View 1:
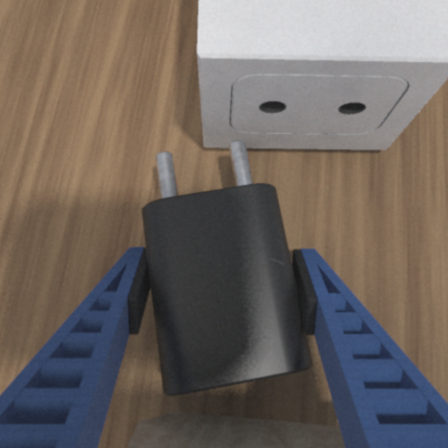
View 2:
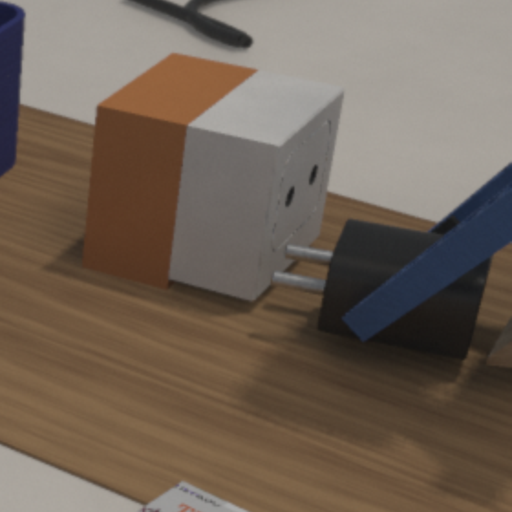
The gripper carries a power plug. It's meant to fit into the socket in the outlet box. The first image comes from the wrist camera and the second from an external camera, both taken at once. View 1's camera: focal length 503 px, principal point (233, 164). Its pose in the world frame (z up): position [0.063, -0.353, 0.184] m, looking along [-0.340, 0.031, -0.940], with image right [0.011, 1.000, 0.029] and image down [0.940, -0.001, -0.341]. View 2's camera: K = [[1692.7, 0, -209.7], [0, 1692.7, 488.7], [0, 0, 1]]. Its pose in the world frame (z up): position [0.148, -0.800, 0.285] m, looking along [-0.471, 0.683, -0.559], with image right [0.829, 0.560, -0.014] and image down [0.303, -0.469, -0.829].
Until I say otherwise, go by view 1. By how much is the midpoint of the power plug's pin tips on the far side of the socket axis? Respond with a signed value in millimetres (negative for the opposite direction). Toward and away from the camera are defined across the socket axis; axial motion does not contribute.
11

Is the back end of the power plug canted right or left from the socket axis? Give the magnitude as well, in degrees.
10 degrees right

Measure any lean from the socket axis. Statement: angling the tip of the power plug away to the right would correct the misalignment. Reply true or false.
true

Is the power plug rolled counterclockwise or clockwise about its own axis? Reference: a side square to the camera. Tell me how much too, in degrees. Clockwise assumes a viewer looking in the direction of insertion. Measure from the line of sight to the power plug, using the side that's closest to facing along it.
2 degrees clockwise

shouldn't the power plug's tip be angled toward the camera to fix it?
no

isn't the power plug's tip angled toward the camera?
yes

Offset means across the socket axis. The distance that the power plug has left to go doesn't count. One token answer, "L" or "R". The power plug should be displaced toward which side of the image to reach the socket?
R
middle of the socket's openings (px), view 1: (312, 107)
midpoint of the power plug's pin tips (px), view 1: (200, 148)
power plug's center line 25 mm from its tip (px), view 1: (215, 243)
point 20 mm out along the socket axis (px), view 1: (316, 188)
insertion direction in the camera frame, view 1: [0.00, -0.94, 0.34]
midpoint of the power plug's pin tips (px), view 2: (278, 264)
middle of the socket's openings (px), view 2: (301, 185)
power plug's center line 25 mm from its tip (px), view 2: (367, 280)
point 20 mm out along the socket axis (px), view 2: (368, 201)
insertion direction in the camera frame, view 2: [-0.82, -0.31, 0.48]
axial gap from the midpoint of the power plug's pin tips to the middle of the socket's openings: 5 mm
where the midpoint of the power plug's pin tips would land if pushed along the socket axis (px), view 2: (260, 259)
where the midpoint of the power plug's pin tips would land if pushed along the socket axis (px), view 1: (200, 128)
